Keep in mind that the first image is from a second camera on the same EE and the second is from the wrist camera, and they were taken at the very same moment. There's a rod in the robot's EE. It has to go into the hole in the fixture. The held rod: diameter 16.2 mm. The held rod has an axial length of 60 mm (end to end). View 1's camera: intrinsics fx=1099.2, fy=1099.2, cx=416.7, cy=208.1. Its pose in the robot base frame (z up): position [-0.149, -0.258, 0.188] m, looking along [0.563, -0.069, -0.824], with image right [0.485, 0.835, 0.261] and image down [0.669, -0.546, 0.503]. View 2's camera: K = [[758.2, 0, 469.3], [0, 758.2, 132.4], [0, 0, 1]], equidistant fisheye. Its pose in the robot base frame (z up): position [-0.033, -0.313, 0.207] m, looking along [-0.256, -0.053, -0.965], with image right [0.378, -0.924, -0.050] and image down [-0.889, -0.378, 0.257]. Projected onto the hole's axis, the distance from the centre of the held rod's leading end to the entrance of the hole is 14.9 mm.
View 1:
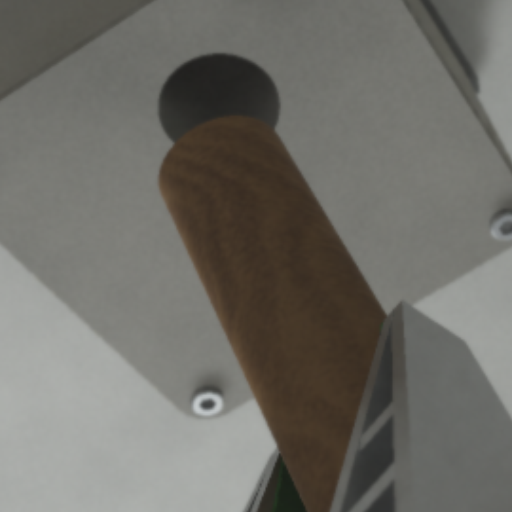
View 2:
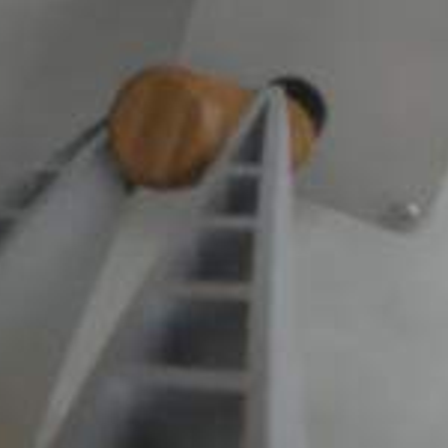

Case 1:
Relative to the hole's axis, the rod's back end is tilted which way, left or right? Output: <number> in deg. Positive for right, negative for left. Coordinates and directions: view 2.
-1
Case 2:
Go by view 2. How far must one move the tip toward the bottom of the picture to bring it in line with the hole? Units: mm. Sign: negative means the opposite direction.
-1
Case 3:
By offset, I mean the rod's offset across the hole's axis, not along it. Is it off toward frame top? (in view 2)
No
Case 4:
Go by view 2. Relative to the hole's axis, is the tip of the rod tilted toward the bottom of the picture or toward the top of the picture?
down
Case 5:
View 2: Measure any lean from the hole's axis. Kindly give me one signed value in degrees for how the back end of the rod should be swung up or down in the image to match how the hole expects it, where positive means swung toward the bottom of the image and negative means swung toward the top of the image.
+18°
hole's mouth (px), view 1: (219, 108)
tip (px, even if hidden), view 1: (218, 160)
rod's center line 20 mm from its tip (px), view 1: (274, 267)
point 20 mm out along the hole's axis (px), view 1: (228, 185)
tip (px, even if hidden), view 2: (276, 137)
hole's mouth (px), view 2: (290, 112)
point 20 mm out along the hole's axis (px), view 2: (269, 139)
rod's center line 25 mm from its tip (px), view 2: (239, 134)
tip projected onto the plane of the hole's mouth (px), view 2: (291, 117)
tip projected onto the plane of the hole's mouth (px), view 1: (212, 105)
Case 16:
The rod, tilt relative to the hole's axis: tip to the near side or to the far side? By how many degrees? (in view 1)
11° to the near side
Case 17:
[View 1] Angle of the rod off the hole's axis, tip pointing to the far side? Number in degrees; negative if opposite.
-11
